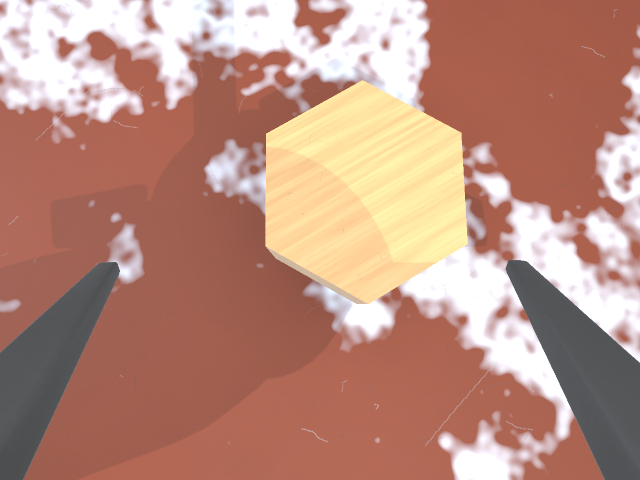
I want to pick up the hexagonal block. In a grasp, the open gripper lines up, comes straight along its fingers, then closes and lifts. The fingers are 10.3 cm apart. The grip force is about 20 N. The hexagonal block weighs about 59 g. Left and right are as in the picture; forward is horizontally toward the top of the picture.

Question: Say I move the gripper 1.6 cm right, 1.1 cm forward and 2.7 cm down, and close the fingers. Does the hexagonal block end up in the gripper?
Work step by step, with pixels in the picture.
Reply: Open fingertips: (205, 238) and (518, 237)
Their height above the table: 1.4 cm
Way in: clear.
The fingers overlap it by 2.9 cm from their tips.
Width at the pads: 5.6 cm
Once gripped, the pads press on it head-on.
Weight: about 59 g
Center of mass: (359, 201)
The pads can hold that.
Answer: Yes

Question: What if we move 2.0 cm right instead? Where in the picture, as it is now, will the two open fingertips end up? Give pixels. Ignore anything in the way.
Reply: (196, 267) and (582, 265)

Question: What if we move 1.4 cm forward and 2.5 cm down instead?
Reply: (154, 229) and (471, 228)

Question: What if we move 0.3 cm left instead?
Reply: (107, 267) and (496, 265)

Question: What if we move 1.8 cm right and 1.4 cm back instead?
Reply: (185, 319) and (577, 316)
